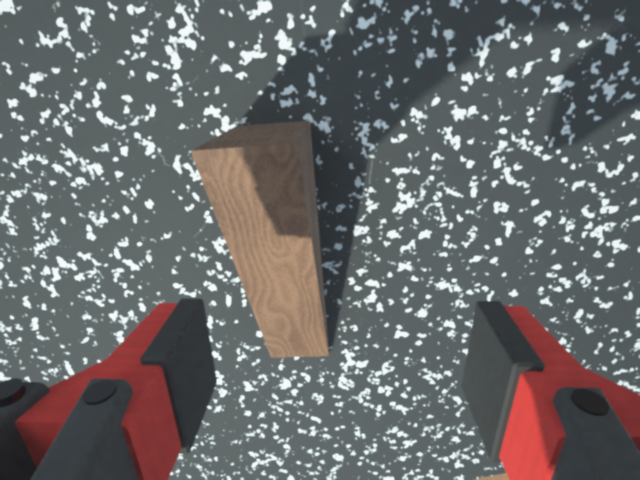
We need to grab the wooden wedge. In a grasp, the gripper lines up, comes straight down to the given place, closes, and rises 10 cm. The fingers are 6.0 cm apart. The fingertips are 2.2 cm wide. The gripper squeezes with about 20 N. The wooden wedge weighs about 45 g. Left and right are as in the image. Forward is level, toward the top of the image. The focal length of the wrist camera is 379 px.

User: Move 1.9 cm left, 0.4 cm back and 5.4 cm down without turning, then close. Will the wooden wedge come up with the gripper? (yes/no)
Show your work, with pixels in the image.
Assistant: Open fingertips: [205, 256] and [367, 256]
Their height above the table: 1.9 cm
Way in: clear.
The fingers overlap it by 1.4 cm from their tips.
Width at the pads: 2.8 cm
Once gripped, the pads press on it head-on.
Weight: about 45 g
Center of mass: [278, 234], 0.7 cm horizontally from the middle of where it's gripped
The pads can hold that.
Answer: yes

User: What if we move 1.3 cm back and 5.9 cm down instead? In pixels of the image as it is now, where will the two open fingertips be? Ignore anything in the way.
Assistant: [260, 271] and [414, 272]

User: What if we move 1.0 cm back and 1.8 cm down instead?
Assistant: [234, 329] and [442, 331]
